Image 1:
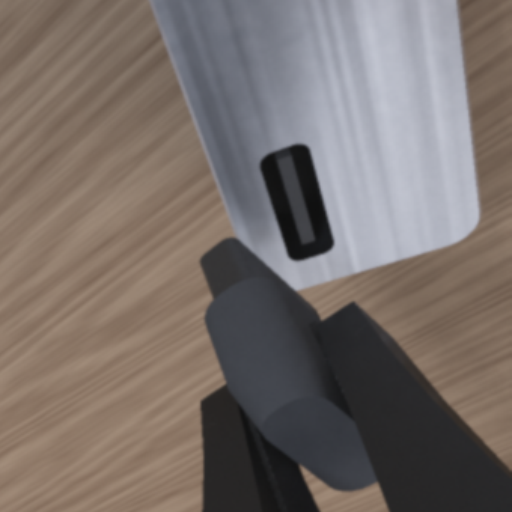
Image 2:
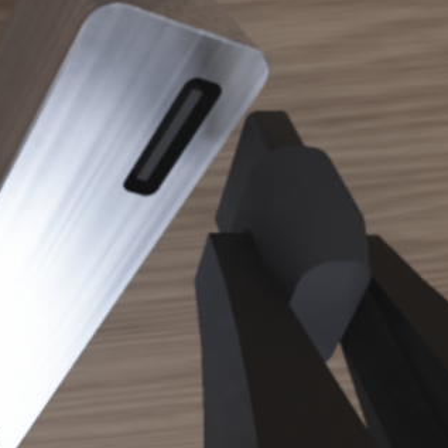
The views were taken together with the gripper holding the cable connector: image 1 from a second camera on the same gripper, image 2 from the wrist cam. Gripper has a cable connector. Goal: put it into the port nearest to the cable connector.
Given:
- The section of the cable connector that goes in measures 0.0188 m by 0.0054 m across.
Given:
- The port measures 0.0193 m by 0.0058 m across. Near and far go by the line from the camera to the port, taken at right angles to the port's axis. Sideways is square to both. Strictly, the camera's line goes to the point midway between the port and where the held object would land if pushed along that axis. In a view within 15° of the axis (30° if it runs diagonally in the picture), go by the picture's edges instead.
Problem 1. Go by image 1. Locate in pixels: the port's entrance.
(298, 206)
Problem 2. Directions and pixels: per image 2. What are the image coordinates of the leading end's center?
(249, 170)
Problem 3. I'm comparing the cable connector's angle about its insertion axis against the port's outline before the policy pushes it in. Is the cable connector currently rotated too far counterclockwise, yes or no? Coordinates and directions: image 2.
Yes.
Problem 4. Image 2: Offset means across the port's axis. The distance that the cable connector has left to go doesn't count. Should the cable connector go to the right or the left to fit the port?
It should go to the left.
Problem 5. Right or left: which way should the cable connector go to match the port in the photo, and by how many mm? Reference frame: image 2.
Left, 6 mm
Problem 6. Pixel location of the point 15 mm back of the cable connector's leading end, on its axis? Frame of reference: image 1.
(295, 368)
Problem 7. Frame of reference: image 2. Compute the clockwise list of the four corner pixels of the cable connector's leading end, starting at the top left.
(247, 108), (291, 109), (250, 224), (212, 224)
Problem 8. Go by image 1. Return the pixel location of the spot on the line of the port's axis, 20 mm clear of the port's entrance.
(339, 321)
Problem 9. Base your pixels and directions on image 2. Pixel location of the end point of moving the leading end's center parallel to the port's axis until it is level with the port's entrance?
(224, 135)
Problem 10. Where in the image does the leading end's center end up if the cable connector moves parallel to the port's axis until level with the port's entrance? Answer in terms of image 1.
(246, 241)
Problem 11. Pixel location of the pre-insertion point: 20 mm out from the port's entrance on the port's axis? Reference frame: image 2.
(224, 229)
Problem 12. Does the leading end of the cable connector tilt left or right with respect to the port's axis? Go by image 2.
Right
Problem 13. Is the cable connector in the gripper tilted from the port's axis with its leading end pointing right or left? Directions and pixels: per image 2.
Right
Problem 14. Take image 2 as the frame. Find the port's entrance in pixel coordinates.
(170, 139)
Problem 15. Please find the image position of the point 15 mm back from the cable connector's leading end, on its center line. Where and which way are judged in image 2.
(283, 247)
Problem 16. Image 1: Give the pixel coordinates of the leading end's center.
(258, 286)
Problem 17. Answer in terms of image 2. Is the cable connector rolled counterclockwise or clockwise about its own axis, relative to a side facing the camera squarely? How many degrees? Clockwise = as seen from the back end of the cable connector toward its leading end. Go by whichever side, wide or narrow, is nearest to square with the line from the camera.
32° clockwise
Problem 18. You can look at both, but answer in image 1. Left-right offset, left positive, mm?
7 mm
